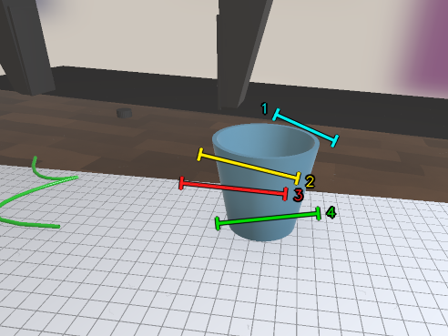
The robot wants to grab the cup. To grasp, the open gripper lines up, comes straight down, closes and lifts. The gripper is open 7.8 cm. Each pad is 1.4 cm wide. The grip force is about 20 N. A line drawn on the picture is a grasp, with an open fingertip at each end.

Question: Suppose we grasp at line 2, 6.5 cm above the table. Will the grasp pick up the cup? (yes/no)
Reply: no
